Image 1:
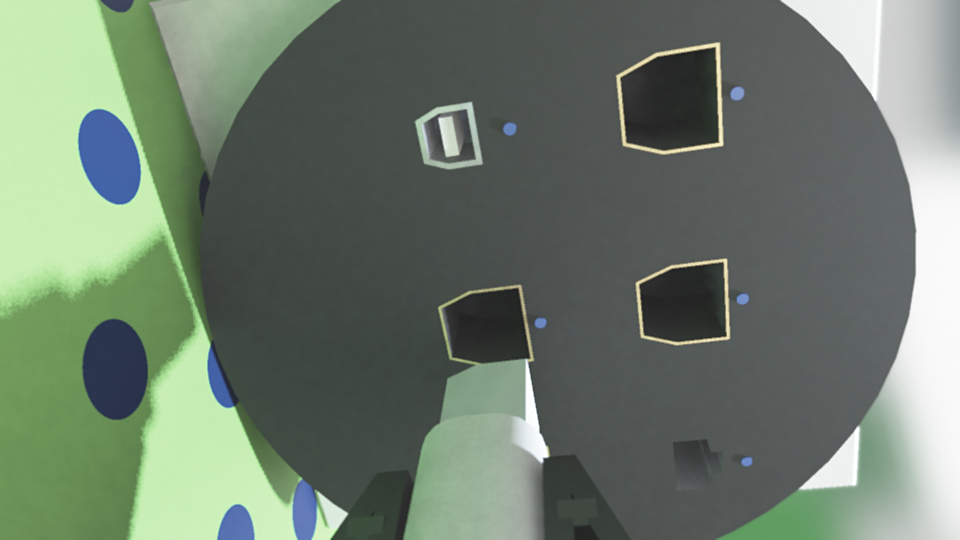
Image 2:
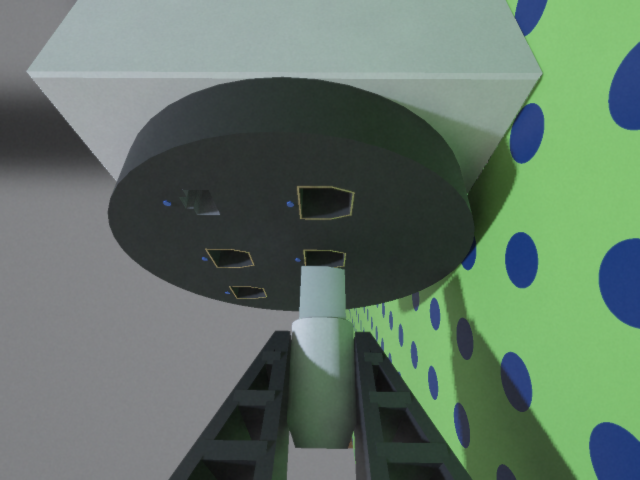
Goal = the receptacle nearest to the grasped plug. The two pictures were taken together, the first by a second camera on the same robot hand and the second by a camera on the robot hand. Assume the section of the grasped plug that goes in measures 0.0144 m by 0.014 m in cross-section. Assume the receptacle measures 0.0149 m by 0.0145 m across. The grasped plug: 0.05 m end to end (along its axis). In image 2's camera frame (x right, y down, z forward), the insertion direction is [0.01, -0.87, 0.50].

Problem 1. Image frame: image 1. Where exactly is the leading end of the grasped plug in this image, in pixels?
(492, 397)
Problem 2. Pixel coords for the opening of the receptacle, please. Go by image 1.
(485, 328)
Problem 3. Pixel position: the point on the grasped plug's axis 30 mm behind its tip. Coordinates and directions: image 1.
(482, 529)
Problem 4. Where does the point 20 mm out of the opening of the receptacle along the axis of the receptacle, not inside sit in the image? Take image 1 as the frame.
(477, 391)
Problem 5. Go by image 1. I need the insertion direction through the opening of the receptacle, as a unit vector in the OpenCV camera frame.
[0.07, -0.42, 0.91]
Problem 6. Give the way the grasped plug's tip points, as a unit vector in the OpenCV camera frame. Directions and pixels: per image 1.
[0.06, -0.44, 0.89]
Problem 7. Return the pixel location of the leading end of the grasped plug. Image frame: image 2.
(323, 275)
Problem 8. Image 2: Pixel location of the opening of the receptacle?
(324, 259)
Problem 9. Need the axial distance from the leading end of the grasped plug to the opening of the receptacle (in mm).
10 mm
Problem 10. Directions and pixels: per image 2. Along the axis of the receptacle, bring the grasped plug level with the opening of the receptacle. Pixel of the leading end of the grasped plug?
(323, 249)
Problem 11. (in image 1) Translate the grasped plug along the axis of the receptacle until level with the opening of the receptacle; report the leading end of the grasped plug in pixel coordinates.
(495, 365)
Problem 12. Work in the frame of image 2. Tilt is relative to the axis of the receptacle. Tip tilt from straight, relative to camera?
2° away from the camera.
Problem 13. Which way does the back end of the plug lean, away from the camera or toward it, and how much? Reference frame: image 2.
Toward the camera, 2 degrees.
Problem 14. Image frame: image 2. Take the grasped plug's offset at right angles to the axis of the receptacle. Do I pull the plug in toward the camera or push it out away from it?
Push it out away from the camera, 8 mm.
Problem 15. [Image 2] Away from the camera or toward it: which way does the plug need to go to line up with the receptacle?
away
